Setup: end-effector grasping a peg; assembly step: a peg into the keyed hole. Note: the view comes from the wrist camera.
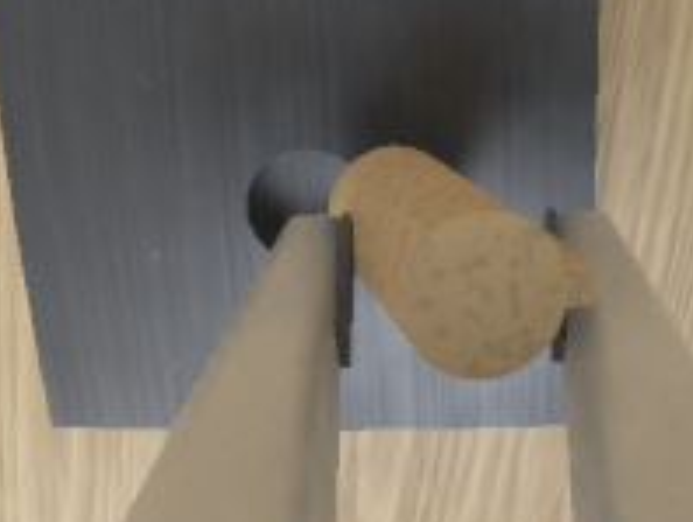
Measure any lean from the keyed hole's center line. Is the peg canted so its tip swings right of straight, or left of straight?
Left
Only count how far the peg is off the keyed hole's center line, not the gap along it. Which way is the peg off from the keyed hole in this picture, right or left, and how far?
Right, 12 mm
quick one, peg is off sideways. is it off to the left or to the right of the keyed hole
to the right
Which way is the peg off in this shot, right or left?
It's off to the right.
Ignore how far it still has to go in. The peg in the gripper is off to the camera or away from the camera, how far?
To the camera, 6 mm.
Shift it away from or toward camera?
Away
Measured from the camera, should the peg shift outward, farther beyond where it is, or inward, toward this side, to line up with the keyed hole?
Outward
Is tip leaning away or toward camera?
away
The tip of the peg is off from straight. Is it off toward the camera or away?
away
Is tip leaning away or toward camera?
away
